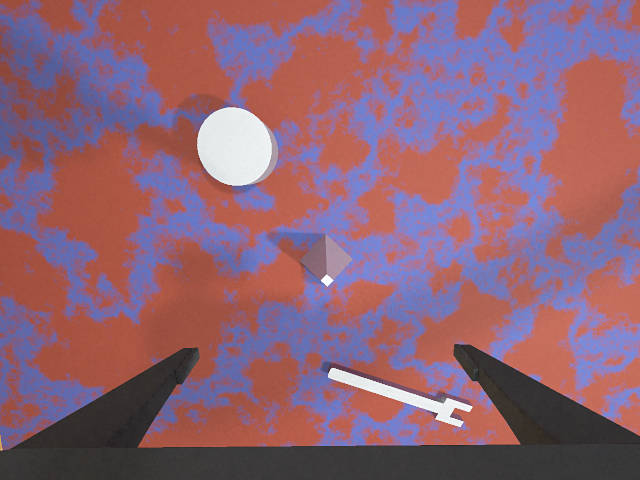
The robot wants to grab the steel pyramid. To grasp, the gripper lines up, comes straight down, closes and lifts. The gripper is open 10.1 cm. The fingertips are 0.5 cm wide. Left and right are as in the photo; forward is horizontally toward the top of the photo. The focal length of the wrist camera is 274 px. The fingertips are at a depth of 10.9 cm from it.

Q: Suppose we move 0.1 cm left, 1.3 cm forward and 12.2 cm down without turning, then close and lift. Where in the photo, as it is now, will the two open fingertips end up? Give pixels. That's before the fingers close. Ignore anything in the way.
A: [261, 245] and [384, 242]

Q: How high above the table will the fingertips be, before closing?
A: 3.3 cm

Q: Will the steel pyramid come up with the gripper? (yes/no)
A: no
